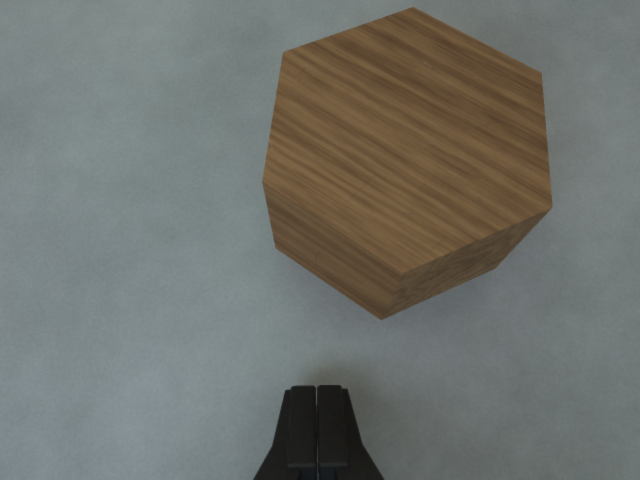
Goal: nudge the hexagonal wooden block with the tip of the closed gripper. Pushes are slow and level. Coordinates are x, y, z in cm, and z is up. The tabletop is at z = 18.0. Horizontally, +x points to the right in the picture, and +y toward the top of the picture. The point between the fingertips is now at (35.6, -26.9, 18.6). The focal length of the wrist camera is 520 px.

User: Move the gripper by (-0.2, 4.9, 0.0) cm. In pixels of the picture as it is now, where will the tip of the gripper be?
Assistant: (310, 239)

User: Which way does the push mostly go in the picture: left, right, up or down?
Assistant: up

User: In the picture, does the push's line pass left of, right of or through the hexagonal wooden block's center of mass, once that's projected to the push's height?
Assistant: Left of it

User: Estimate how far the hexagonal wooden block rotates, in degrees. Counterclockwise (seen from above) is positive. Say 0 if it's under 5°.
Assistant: -15
